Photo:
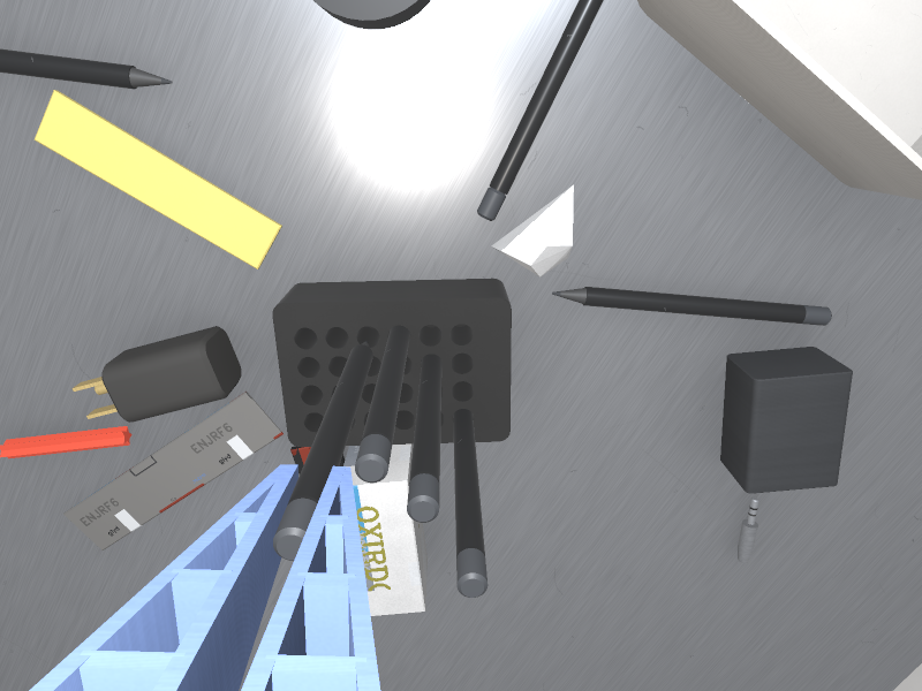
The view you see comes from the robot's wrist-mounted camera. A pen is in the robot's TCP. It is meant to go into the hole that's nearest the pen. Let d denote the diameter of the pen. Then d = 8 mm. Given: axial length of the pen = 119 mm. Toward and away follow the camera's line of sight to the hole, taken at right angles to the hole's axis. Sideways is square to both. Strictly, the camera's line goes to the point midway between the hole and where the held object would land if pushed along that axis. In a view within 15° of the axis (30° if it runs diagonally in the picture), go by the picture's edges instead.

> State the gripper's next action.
It's lined up and straight, so push it straight in.
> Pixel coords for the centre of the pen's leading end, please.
(366, 342)
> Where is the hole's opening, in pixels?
(368, 337)
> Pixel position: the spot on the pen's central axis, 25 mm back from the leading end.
(357, 367)
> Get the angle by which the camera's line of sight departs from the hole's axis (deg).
21
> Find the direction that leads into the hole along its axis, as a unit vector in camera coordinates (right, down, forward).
[-0.02, -0.35, 0.94]
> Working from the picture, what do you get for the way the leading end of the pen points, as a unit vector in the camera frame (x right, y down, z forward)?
[-0.02, -0.34, 0.94]
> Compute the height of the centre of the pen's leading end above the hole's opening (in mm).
6
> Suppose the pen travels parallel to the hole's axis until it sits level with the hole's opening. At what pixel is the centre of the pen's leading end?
(368, 336)
